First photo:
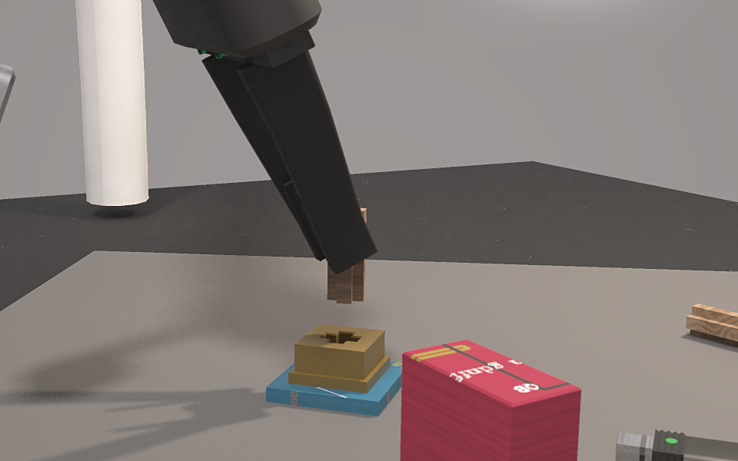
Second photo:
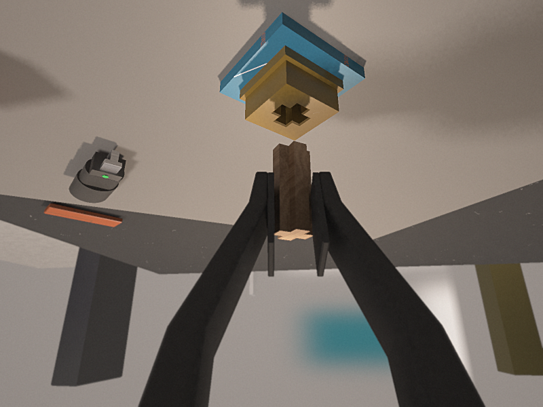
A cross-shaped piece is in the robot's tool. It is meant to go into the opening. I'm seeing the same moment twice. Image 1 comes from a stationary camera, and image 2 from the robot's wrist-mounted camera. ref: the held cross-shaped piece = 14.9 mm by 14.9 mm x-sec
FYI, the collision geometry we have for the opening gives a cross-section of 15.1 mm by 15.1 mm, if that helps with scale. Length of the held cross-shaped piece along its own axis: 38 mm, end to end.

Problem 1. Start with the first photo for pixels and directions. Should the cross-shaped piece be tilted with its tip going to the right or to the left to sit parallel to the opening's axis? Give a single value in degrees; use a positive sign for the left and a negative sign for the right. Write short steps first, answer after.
Tip at (346, 298)
10 mm back along its center line: (346, 275)
If it were straight, that would be at (346, 275)
The difference has a component of 0.0 px to the left
At about 2.45 px/mm, that's 0.0 / 2.45 = 0.0 mm
Its rear end leans asin(0.0 / 10) = 0° that way
Answer: 0
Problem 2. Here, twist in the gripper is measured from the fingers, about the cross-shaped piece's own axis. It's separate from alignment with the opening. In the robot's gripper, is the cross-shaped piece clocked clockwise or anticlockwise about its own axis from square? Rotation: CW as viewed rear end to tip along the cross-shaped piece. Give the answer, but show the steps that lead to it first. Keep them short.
Across its tip, its midline runs from (328, 298) to (364, 299)
Square in the fingers, that would run from (329, 300) to (363, 297)
So it's rolled about 26° clockwise
Answer: clockwise
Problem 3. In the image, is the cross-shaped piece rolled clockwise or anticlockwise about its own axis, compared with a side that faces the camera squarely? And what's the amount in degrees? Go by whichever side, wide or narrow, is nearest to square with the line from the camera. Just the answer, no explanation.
7 deg clockwise
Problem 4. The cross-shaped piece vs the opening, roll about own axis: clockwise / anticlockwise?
anticlockwise
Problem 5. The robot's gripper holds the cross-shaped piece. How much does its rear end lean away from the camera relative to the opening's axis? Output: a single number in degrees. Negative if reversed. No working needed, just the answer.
0
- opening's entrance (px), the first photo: (340, 337)
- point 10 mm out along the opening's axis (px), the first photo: (341, 314)
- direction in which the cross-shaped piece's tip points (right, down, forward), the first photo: [-0.01, 0.98, 0.21]
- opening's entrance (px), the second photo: (291, 115)
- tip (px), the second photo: (291, 150)
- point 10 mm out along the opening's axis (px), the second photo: (291, 135)
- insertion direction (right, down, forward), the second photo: [0.00, -0.93, 0.36]
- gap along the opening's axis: 16.3 mm
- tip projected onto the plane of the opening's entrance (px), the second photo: (290, 118)
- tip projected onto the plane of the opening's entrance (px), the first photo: (345, 336)
